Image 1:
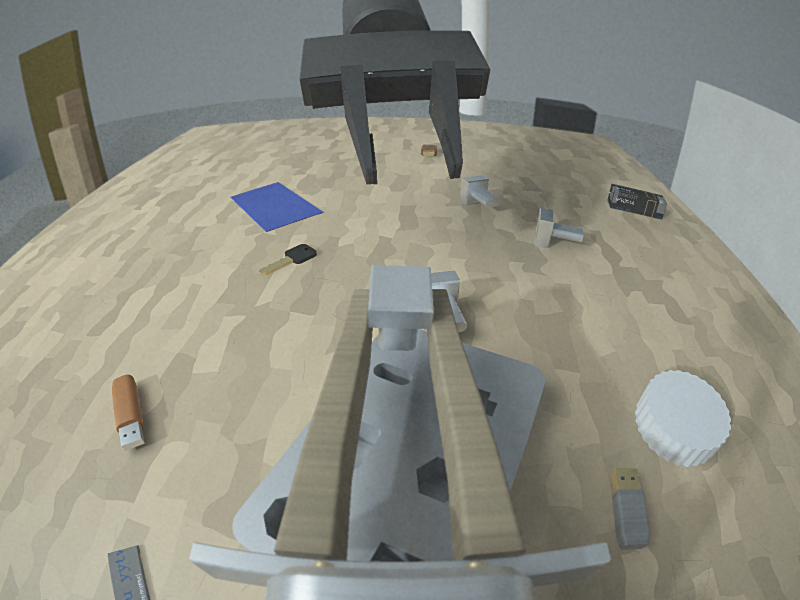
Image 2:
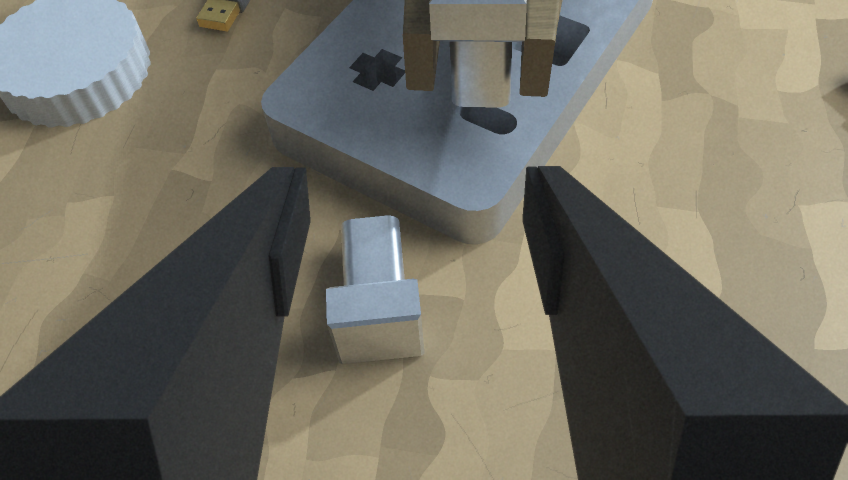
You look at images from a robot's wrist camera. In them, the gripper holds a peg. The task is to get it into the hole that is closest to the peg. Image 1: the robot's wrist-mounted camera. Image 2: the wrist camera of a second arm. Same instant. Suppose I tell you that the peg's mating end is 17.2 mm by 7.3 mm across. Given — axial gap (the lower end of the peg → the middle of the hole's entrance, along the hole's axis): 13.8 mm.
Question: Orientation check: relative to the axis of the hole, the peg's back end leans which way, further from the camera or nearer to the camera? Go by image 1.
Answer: nearer

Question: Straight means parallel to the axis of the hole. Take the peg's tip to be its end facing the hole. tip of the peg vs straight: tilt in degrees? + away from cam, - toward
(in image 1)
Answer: +11°

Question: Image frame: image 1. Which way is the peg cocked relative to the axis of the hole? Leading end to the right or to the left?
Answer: left

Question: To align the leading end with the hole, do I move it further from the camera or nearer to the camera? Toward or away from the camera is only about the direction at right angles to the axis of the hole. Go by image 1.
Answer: nearer

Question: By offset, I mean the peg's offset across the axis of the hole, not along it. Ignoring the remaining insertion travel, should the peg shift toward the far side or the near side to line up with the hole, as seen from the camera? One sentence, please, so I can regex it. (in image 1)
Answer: It should shift toward the near side.

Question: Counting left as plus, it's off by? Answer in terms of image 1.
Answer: -2.2 mm

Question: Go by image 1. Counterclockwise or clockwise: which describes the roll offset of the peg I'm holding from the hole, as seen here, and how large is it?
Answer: Counterclockwise, 26°.

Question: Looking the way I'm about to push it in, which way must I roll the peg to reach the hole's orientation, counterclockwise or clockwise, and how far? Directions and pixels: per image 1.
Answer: Clockwise, 26°.

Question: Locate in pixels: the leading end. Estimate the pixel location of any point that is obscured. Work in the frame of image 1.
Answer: (397, 343)

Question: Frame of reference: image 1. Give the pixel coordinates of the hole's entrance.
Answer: (392, 373)

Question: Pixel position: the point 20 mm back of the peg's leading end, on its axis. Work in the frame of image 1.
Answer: (399, 316)

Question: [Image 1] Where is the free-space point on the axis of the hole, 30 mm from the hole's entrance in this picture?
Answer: (392, 325)

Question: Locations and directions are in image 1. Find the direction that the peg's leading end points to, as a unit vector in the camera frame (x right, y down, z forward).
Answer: [-0.04, 0.66, 0.75]

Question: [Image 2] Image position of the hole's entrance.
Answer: (487, 116)

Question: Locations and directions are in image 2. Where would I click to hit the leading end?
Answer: (481, 99)

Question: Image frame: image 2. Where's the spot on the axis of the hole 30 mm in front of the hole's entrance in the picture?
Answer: (491, 44)

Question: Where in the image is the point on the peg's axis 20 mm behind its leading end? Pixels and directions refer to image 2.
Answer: (480, 39)

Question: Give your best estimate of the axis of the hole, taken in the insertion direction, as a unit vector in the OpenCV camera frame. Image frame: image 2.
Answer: [0.04, 0.55, 0.84]

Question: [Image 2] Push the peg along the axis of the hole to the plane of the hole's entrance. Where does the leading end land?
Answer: (479, 130)

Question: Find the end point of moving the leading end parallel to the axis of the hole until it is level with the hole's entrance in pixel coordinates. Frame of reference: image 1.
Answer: (397, 364)

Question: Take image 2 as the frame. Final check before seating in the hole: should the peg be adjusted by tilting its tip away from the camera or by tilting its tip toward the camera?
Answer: It should be adjusted by tilting its tip 11° away from the camera.

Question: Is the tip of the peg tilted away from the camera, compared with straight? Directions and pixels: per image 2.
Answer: No

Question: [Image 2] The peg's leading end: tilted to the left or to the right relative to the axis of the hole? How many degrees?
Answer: 2° right

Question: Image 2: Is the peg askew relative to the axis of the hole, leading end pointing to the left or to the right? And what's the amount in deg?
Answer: 2° right
